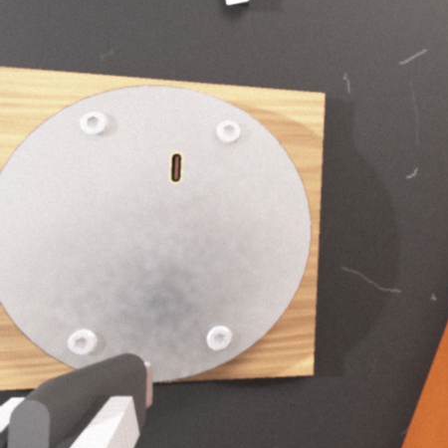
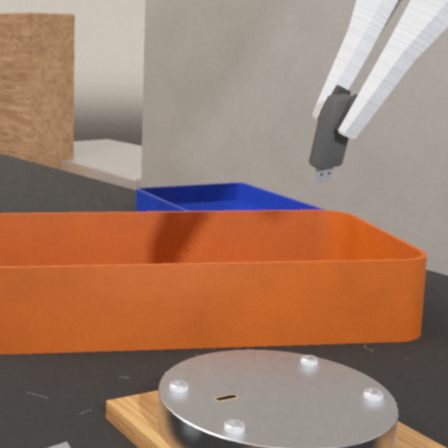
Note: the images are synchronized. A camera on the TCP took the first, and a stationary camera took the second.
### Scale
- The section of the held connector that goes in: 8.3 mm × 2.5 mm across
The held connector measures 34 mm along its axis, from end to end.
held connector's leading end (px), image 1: [146, 385]
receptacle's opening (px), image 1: [176, 167]
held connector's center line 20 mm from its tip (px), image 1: [85, 414]
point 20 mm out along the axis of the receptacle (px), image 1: [167, 165]
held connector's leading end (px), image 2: [321, 180]
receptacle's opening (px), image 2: [226, 397]
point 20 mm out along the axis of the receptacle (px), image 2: [228, 345]
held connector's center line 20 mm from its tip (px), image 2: [332, 131]
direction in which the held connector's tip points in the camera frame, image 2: [-0.10, 0.89, 0.44]
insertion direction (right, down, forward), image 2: [-0.02, 0.99, 0.16]
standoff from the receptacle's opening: 77.0 mm
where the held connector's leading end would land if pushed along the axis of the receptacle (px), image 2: [310, 374]
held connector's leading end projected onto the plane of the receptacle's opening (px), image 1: [186, 313]
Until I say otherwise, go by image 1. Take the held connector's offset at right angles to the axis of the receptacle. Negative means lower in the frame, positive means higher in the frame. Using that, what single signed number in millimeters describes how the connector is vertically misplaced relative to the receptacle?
-42.7 mm
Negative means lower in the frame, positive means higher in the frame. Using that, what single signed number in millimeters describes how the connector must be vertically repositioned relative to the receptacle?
+42.7 mm
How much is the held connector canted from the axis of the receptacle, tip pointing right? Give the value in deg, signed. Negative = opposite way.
17
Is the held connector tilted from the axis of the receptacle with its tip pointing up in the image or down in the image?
down
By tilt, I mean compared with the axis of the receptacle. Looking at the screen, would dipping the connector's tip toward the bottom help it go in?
No
